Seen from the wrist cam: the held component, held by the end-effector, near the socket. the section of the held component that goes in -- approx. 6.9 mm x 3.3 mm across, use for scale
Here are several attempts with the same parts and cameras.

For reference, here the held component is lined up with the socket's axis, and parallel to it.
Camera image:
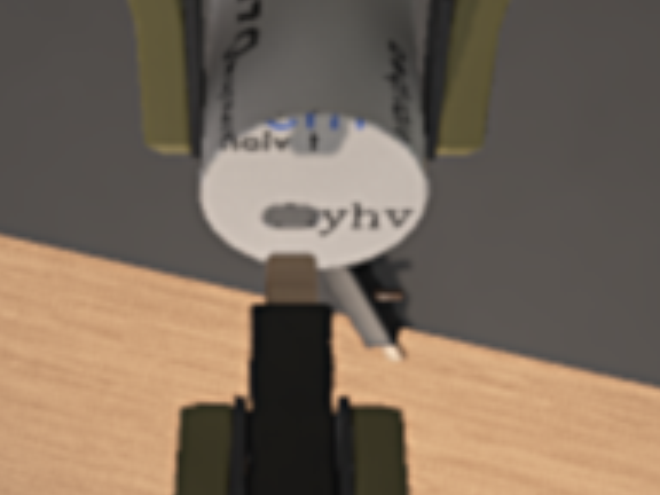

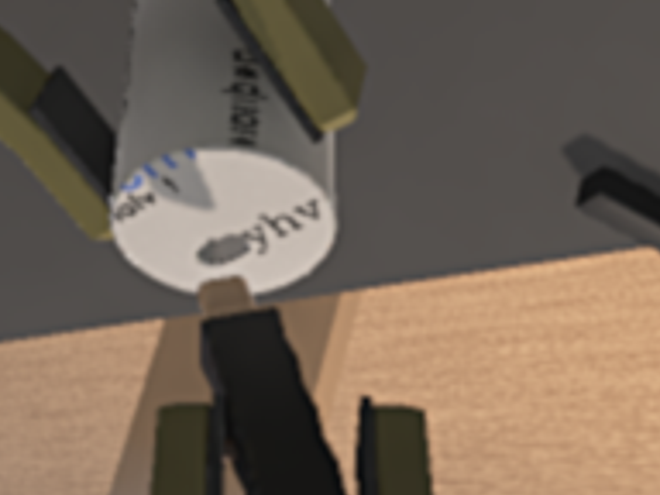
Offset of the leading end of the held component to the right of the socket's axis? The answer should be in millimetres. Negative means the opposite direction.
0.1
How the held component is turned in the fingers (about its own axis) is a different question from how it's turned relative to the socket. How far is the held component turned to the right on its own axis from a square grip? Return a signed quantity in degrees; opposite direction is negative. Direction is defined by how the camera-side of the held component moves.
1
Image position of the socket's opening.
[222, 250]
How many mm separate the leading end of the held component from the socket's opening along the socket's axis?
6.1 mm

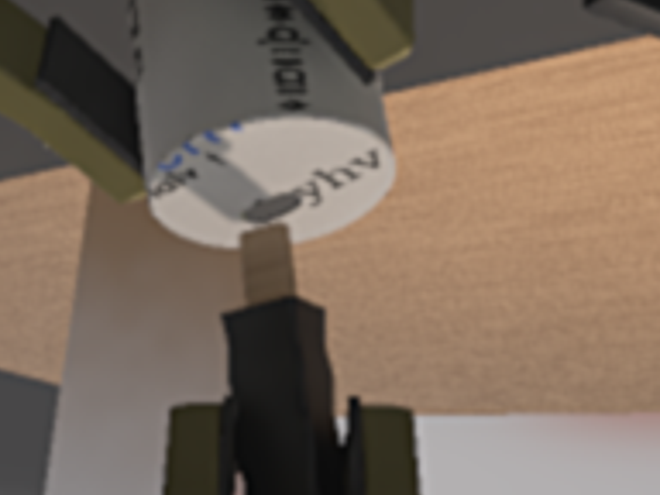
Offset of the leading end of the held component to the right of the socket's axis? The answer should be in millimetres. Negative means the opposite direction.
-1.4
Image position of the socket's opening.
[271, 208]
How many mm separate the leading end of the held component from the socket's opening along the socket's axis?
1.7 mm

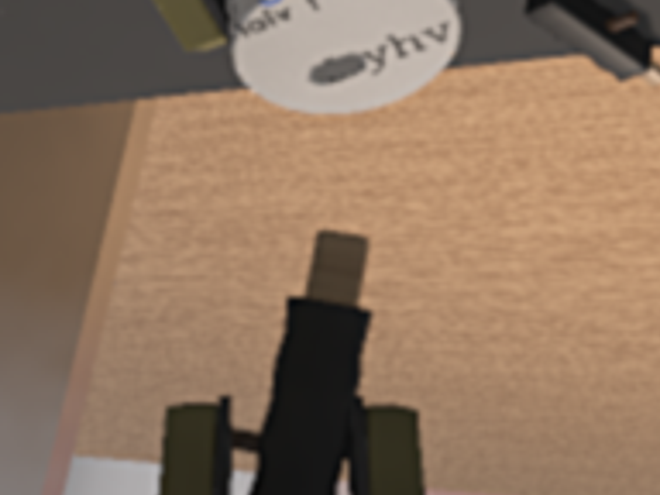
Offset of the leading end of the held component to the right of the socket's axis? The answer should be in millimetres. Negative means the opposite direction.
-1.7
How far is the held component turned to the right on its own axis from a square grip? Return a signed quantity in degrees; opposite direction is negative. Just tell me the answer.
0
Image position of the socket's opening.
[337, 69]
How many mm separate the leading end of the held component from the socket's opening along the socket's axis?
25.9 mm

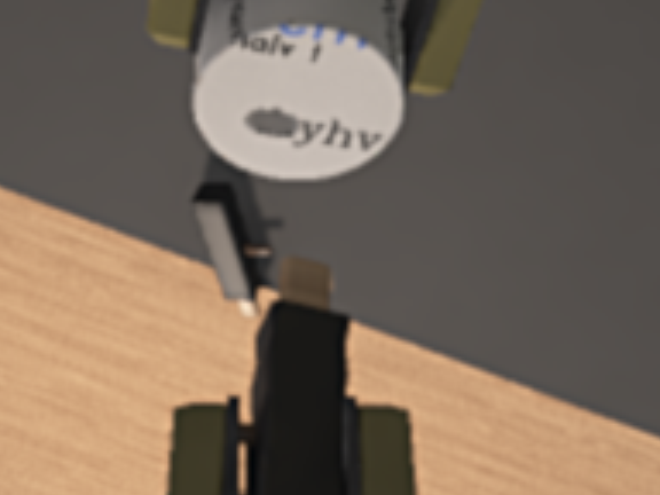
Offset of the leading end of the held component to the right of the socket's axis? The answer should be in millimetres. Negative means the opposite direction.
4.5
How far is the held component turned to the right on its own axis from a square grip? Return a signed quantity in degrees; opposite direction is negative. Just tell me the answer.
16
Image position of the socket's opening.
[273, 123]
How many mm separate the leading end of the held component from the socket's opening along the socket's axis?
26.5 mm

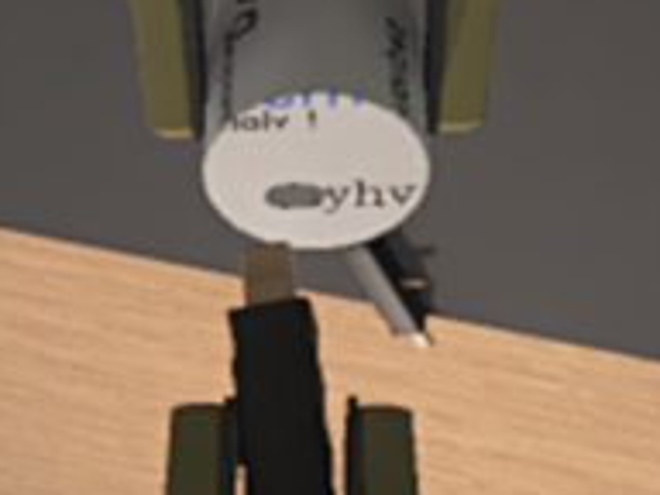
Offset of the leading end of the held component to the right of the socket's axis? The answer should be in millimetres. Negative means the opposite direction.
-3.8
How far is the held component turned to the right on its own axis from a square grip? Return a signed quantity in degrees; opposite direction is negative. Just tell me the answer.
-11
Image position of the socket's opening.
[295, 196]
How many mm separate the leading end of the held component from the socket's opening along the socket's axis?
10.5 mm

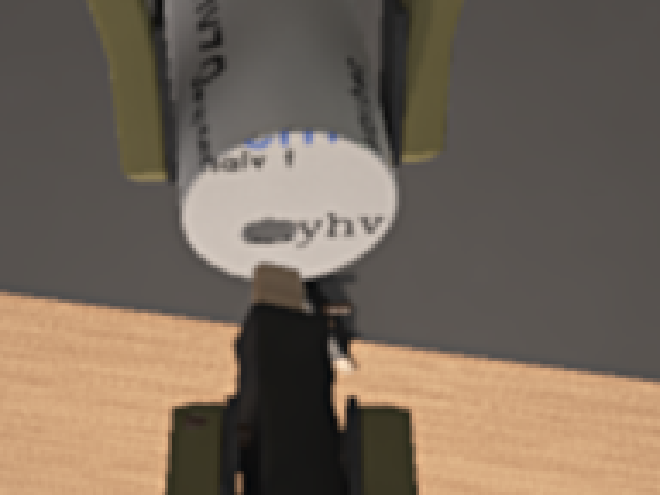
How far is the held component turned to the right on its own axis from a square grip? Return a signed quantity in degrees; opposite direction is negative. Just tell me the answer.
20
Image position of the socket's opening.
[269, 231]
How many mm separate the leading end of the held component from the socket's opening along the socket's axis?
10.4 mm

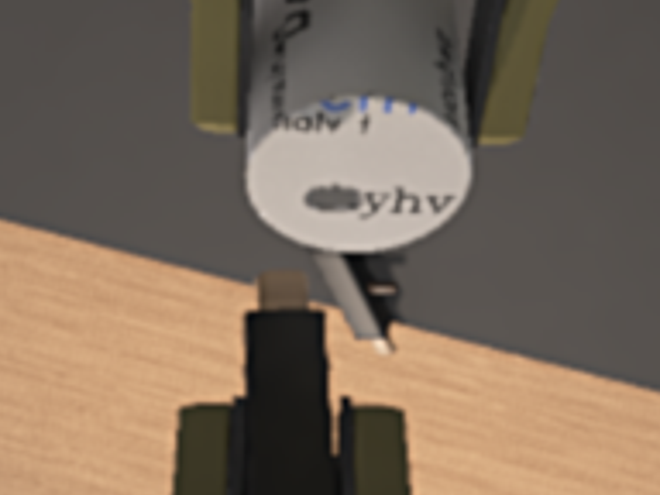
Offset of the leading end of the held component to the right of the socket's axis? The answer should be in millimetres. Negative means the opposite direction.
-6.9
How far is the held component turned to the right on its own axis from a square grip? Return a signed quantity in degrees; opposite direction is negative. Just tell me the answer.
0
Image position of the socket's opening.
[334, 199]
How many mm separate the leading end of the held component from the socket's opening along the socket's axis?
10.6 mm
